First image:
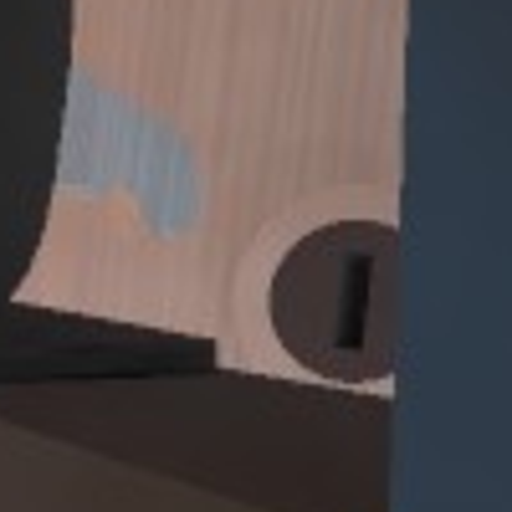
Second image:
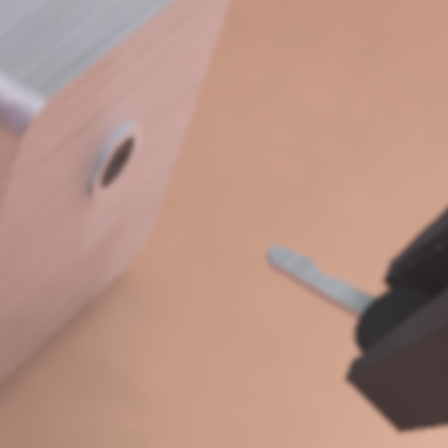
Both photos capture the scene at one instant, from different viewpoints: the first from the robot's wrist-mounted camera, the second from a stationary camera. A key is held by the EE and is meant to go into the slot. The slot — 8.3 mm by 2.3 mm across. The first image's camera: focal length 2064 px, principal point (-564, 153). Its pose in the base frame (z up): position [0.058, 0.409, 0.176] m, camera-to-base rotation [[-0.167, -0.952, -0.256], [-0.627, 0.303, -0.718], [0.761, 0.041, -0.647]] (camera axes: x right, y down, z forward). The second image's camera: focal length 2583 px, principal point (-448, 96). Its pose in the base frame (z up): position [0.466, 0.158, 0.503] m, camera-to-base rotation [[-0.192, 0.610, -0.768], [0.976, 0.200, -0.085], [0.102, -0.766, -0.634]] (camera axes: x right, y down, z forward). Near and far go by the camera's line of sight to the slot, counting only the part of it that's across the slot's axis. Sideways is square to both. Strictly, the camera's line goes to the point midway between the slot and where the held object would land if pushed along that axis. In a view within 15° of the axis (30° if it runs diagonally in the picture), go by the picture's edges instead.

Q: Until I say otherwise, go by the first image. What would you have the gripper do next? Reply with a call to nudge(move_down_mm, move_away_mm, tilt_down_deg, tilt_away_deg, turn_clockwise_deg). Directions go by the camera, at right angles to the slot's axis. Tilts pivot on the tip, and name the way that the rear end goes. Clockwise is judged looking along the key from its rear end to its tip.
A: nudge(0.0, 0.0, 0, 0, 0)

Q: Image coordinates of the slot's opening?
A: (353, 300)

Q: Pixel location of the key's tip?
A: (184, 206)

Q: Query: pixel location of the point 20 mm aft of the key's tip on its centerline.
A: (71, 141)

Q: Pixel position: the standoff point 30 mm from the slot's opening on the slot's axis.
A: (234, 234)

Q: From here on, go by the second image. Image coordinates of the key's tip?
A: (269, 250)

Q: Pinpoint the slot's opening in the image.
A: (117, 162)

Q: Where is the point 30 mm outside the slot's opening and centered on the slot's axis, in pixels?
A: (229, 227)

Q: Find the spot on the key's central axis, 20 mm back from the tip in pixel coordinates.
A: (347, 296)

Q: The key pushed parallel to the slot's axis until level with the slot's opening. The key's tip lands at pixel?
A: (117, 162)

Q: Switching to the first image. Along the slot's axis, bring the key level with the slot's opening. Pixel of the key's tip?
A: (353, 300)
